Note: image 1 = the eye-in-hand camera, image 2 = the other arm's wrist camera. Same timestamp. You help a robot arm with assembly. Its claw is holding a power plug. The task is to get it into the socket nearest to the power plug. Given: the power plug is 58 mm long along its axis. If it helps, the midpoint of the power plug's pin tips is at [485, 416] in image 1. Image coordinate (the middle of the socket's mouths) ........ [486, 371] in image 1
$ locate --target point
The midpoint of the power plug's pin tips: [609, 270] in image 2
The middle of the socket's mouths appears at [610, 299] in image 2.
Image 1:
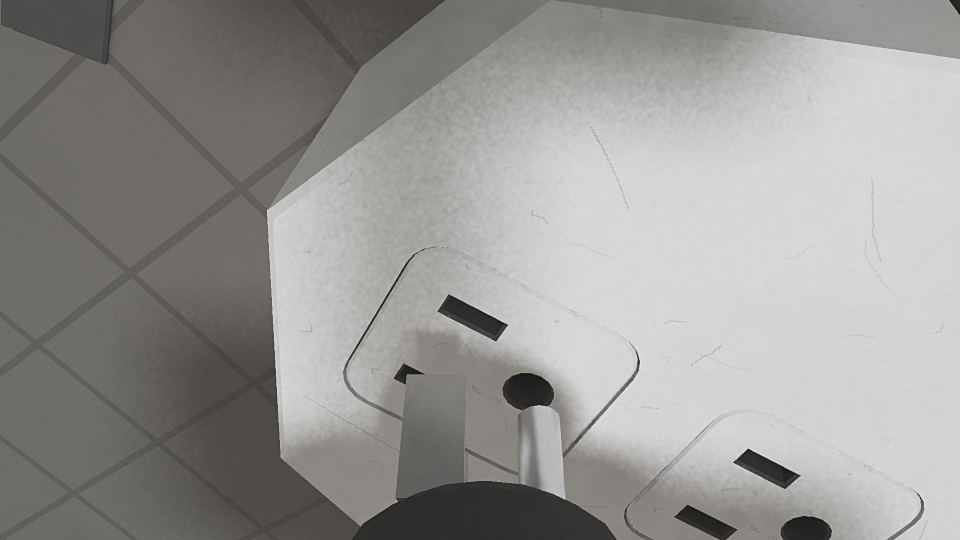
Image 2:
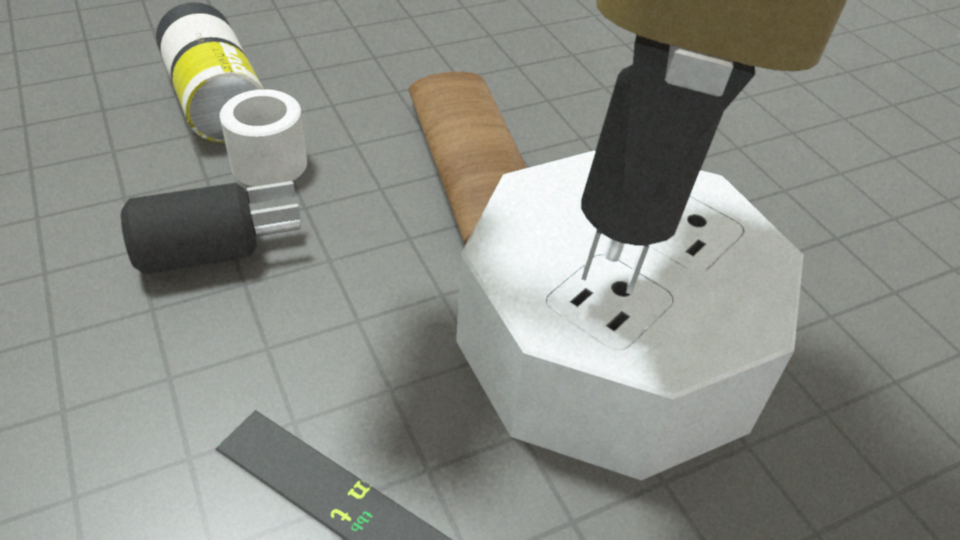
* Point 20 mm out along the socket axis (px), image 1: [456, 497]
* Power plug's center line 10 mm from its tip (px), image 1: [484, 490]
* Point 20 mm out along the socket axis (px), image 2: [622, 249]
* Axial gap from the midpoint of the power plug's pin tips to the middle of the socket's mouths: 10.0 mm
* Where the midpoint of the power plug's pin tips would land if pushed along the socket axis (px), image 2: [603, 294]
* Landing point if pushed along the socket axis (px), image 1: [498, 358]

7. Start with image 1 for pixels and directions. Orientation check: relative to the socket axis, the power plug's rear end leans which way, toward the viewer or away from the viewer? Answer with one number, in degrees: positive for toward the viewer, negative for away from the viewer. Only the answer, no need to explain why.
-3

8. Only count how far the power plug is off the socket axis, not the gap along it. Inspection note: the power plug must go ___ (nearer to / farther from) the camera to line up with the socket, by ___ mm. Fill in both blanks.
Farther from, 2.4 mm

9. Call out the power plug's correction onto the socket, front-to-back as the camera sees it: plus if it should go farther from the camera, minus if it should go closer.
+2.4 mm

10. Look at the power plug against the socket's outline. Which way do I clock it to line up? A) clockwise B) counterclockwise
A

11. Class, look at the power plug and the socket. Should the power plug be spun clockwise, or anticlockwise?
clockwise

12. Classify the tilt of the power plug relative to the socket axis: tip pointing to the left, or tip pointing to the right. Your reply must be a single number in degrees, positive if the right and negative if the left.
-9

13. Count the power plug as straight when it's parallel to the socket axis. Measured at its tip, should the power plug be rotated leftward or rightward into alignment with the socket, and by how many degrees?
Rightward, 9°

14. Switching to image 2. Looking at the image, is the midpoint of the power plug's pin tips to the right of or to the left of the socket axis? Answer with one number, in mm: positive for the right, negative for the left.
-2.3

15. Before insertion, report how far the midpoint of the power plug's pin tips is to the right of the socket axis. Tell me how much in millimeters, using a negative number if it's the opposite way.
-2.3
